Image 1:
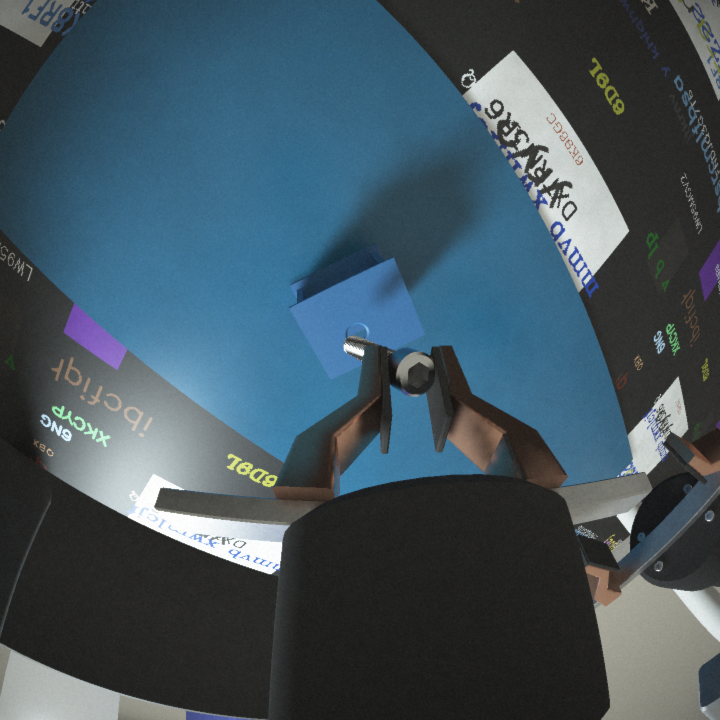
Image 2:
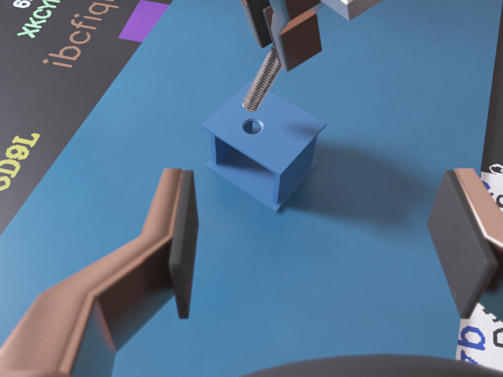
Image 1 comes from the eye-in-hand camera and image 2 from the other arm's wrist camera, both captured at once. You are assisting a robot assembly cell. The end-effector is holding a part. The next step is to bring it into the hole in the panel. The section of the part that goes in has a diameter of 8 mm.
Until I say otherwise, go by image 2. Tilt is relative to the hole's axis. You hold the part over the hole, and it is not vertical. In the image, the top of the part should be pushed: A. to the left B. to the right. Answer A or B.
A

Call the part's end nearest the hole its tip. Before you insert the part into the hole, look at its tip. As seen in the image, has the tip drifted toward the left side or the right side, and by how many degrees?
The left side, 19.3 degrees

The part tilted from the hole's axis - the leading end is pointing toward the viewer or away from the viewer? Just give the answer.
away

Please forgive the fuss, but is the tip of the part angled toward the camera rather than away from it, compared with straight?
No

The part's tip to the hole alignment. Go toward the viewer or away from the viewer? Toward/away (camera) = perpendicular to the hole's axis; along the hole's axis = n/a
toward
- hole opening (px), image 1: [357, 333]
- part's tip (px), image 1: [352, 344]
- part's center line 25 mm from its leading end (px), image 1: [376, 356]
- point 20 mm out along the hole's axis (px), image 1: [366, 355]
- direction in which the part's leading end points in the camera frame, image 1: [-0.35, -0.19, 0.92]
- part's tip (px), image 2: [249, 105]
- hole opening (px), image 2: [252, 126]
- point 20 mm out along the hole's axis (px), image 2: [253, 97]
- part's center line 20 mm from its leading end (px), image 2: [265, 77]
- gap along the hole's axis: 10.6 mm
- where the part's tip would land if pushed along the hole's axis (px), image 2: [249, 120]
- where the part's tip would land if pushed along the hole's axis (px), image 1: [348, 334]
